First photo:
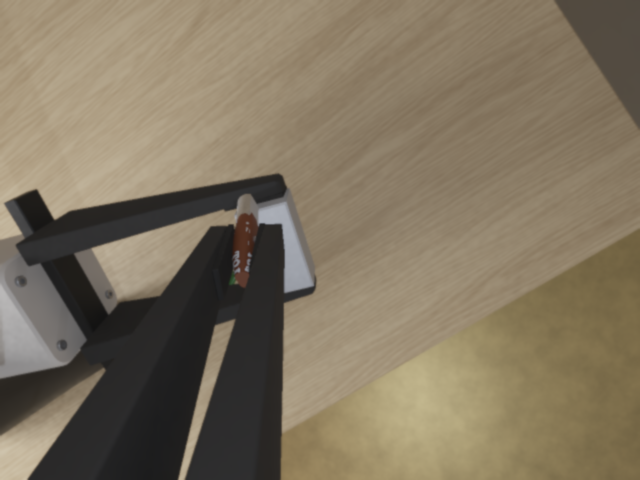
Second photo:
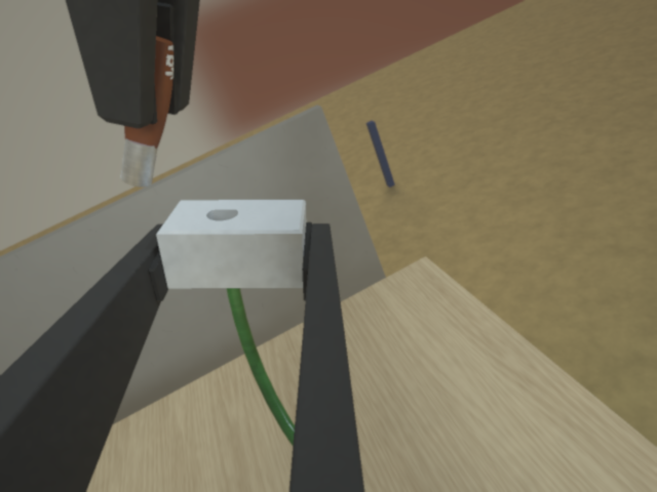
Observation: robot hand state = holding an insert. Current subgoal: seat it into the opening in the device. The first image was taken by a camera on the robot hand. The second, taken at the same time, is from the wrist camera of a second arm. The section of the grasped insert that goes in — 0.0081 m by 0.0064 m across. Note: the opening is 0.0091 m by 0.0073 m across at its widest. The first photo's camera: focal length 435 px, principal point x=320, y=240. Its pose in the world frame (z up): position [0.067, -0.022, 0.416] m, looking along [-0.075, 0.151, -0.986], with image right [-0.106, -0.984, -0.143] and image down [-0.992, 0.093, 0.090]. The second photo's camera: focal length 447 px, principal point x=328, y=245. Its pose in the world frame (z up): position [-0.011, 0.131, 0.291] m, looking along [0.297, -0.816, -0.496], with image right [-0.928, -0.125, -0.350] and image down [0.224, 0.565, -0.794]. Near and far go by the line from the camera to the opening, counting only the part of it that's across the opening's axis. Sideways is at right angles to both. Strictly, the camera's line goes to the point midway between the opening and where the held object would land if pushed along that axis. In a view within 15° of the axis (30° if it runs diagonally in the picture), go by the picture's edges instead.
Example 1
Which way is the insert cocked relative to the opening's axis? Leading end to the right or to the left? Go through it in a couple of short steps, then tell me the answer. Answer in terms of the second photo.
Leading end at x=136, y=180
30 mm back along its center line: x=152, y=71
If it were straight, that would be at x=109, y=65
The difference has a component of 41.0 px to the right
At about 4.36 px/mm, that's 41.0 / 4.36 = 9.4 mm
Its rear end leans asin(9.4 / 30) = 18° that way, so its leading end points to the left
So: Left
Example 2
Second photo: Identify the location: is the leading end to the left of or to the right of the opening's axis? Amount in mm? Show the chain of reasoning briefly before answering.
Leading end at x=136, y=180, opening at x=222, y=213
Gap along the axis ≈ 10.6 mm
Pushed straight in, it lands at x=144, y=214
Its miss has a component of 77.1 px to the left
Scale that way ≈ 3.61 px/mm
Offset = 77.1 / 3.61 = 21.4 mm
So: 21.4 mm left
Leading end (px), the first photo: x=249, y=202
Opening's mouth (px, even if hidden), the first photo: x=272, y=244
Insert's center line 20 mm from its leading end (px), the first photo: x=247, y=239
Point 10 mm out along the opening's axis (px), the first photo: x=269, y=255
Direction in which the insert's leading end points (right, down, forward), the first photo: [-0.09, -0.68, 0.73]
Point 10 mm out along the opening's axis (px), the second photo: x=218, y=181
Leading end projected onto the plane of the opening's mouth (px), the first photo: x=253, y=193
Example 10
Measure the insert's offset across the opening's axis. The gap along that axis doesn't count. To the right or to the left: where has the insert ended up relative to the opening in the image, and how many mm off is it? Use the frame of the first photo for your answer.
To the left, 13.8 mm
